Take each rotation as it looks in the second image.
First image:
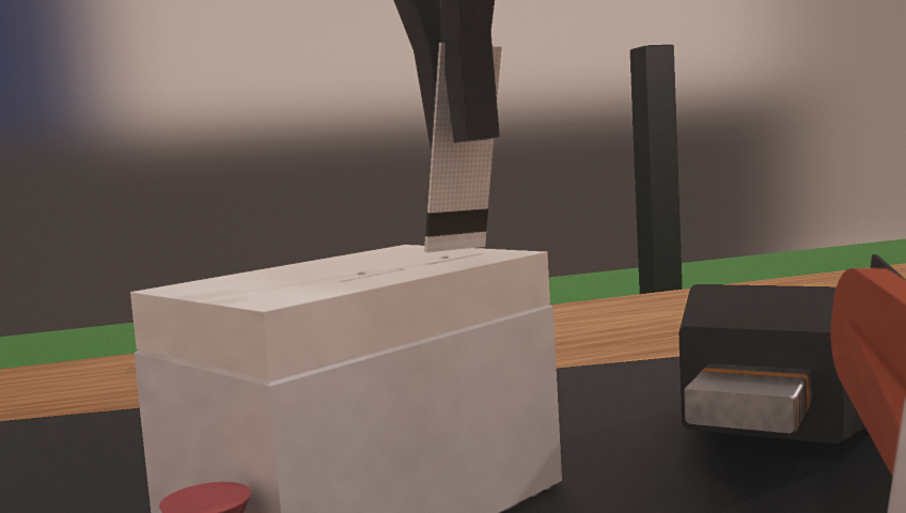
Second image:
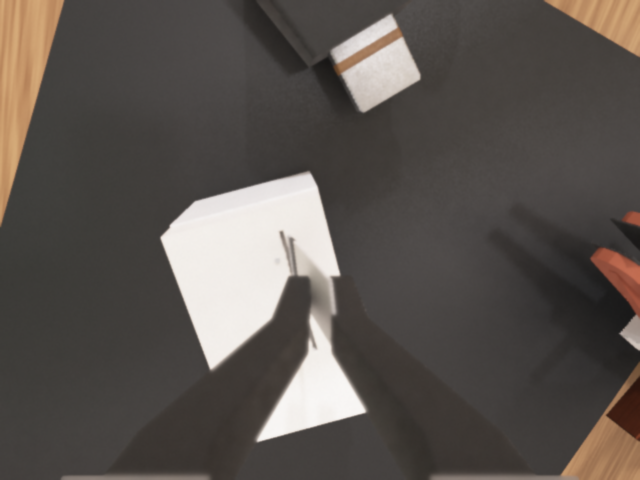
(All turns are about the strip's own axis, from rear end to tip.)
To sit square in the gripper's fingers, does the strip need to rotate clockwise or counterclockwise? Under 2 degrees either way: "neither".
clockwise

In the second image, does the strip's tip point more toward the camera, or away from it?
away
